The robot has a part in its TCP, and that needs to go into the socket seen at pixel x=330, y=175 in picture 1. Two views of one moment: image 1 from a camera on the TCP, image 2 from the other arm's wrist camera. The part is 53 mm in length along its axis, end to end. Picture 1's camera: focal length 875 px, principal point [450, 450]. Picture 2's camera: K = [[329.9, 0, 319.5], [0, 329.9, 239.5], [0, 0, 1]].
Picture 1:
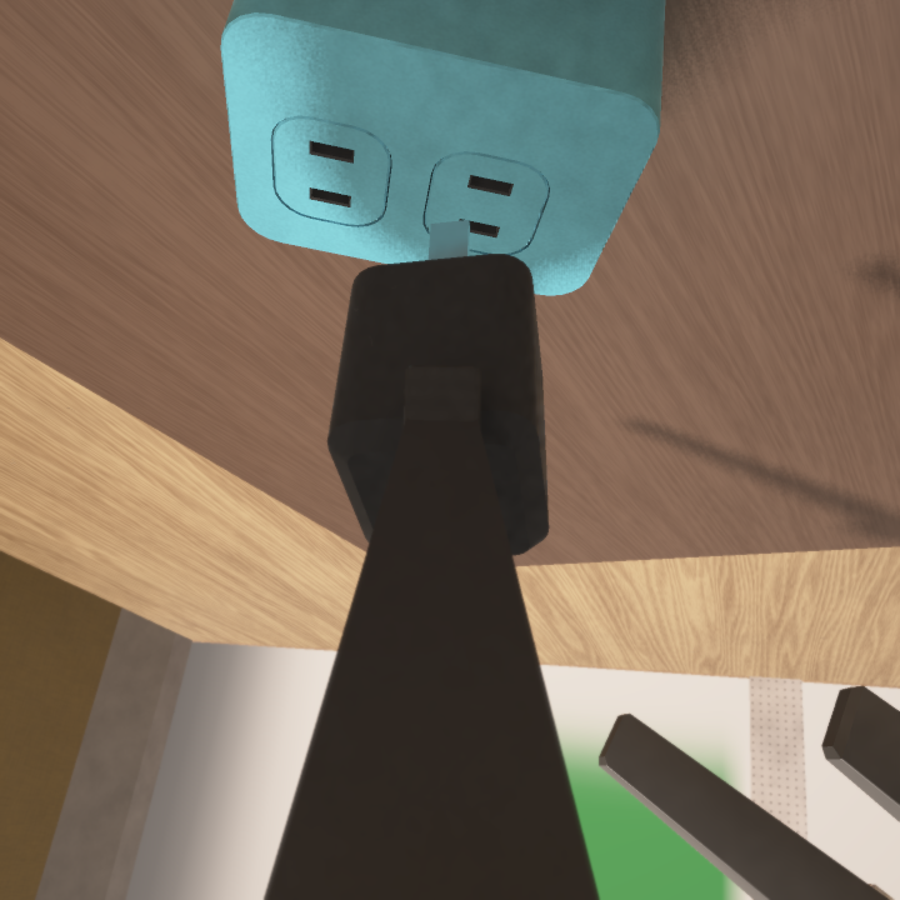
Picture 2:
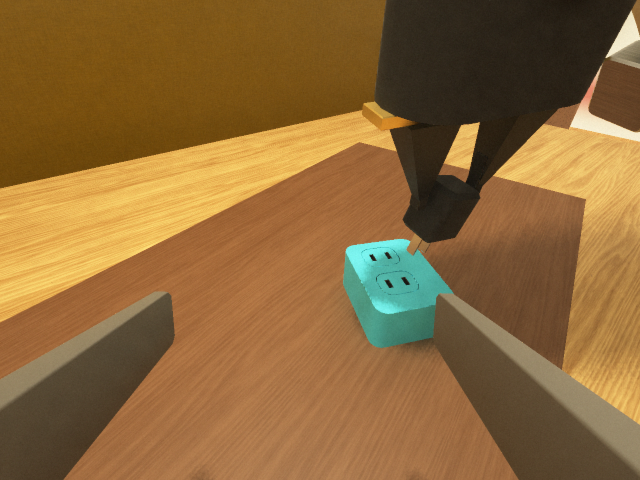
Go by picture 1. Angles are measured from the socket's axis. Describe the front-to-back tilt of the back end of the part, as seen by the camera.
Leaning toward the camera
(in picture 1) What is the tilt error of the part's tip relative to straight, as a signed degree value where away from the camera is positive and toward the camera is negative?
+14°
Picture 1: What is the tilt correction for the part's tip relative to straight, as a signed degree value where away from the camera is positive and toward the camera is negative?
-14°
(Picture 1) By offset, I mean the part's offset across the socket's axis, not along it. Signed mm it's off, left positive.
-25 mm
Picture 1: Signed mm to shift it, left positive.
25 mm
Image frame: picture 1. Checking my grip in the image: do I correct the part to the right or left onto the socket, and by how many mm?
Left, 25 mm
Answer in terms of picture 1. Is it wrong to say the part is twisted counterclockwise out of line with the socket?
No
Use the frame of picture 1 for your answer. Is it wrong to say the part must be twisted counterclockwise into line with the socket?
Yes
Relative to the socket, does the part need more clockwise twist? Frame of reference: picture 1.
Yes.
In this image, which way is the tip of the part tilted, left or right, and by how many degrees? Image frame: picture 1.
Left, 3 degrees
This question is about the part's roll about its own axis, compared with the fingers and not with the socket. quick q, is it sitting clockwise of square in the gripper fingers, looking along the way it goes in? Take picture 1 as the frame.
no
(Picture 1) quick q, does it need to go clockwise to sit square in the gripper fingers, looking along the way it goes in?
yes
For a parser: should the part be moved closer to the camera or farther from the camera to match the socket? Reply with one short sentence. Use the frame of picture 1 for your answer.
It should be moved farther from the camera.
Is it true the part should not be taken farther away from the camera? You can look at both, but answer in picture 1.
No
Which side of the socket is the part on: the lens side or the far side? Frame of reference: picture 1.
the lens side
